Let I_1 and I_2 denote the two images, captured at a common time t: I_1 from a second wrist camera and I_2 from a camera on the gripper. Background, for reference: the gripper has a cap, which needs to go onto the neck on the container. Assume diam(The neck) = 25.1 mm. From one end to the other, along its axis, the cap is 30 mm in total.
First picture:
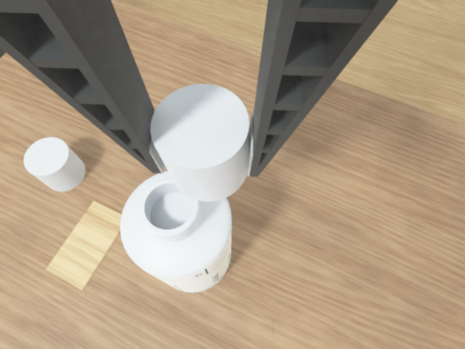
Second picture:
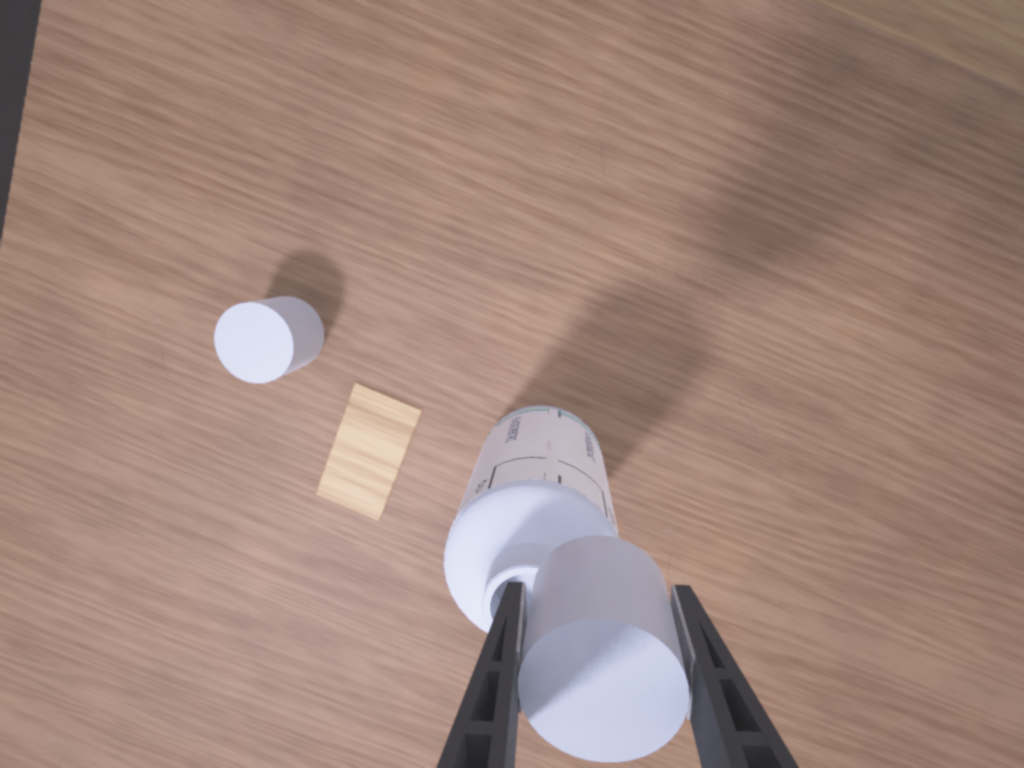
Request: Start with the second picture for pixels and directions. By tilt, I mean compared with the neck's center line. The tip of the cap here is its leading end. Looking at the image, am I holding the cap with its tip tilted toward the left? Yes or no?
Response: No
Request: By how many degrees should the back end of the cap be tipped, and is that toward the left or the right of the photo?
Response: 3°, toward the right.
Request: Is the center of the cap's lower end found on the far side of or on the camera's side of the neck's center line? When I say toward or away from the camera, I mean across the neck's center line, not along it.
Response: Camera's side
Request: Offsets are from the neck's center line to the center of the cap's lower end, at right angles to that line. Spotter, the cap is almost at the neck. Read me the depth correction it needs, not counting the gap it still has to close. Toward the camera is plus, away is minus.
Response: -13 mm
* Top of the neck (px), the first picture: [168, 205]
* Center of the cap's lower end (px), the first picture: [209, 164]
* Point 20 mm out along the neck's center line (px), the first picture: [159, 187]
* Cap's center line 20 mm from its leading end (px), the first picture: [203, 140]
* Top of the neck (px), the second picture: [529, 609]
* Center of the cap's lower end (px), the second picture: [599, 594]
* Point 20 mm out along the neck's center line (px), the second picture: [524, 661]
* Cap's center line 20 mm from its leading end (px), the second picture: [600, 654]
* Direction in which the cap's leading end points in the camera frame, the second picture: [0.13, -0.25, 0.96]
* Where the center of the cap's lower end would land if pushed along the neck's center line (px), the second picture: [595, 565]
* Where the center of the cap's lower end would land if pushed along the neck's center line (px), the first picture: [211, 178]
